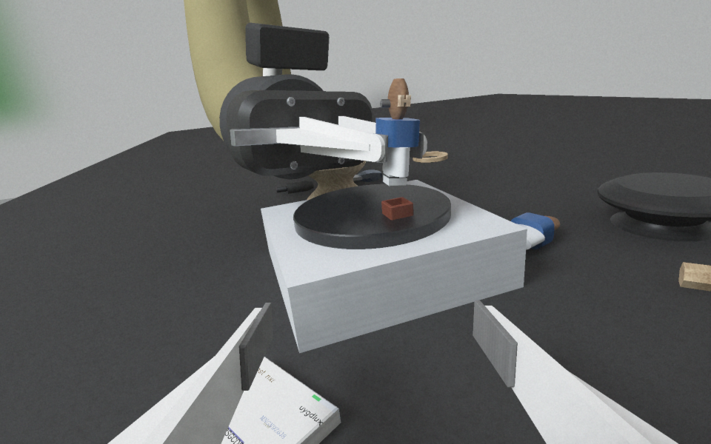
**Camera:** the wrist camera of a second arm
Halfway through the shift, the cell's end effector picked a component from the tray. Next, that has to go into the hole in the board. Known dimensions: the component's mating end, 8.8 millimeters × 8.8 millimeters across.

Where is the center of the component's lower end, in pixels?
(394,183)
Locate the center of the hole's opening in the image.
(396,201)
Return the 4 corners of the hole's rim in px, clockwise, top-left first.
(384,201), (401,197), (409,202), (392,205)
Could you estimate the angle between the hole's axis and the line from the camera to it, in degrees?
72
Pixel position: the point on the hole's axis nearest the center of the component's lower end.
(395,182)
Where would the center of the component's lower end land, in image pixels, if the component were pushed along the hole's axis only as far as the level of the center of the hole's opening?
(395,203)
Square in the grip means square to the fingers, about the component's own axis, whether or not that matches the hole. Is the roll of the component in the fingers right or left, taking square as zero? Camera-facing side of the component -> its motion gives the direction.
left
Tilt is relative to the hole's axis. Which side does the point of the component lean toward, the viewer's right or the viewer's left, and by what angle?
The viewer's left, 6°
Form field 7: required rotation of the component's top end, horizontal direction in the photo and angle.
Left, 6°
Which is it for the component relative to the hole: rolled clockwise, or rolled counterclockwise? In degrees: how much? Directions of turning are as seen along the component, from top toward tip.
5° clockwise
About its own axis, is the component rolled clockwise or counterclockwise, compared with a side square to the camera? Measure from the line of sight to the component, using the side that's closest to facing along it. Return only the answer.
counterclockwise
